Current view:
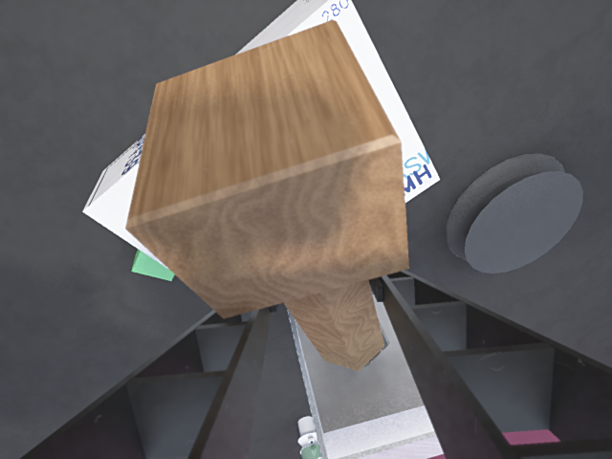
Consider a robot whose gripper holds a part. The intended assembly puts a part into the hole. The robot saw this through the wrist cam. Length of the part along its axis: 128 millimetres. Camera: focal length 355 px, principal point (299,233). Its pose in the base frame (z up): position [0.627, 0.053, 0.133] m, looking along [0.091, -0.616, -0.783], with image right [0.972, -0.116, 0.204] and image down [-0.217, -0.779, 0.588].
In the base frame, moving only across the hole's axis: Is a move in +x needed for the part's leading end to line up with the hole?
Yes

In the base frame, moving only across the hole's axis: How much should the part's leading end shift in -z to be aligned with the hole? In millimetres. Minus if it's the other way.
7.6

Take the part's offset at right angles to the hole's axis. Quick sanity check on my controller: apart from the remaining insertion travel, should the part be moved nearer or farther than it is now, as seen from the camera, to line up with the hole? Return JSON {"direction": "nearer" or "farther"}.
{"direction": "farther"}

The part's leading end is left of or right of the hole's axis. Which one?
Left

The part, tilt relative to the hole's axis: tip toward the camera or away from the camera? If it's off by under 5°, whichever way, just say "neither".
Away

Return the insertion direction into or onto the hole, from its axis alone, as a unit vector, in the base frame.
[0.00, -1.00, 0.00]

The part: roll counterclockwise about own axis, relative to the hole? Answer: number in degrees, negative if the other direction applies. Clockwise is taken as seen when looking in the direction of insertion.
-6

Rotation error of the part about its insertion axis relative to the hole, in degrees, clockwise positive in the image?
+6

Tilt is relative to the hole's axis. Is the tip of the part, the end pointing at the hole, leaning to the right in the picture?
Yes

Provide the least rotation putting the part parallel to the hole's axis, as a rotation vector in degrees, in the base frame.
[-12, 0, -12]

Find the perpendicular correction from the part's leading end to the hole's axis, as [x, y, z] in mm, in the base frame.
[4.4, 0.0, -7.6]
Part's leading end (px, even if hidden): (350,337)
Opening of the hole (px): (354,336)
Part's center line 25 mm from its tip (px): (341,316)
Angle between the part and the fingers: 52°
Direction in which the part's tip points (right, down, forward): [0.27, 0.58, 0.77]
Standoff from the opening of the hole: 11.2 mm
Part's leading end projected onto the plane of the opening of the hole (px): (351,351)
